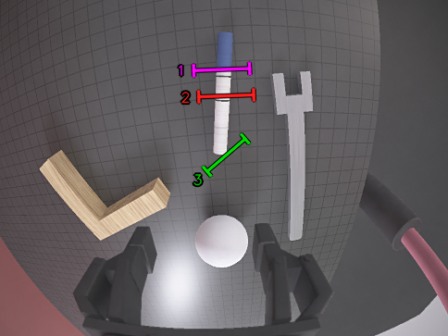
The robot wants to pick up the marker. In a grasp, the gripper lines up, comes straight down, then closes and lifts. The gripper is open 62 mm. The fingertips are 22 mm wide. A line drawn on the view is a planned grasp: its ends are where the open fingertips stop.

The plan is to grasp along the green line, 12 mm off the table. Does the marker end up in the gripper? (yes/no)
no
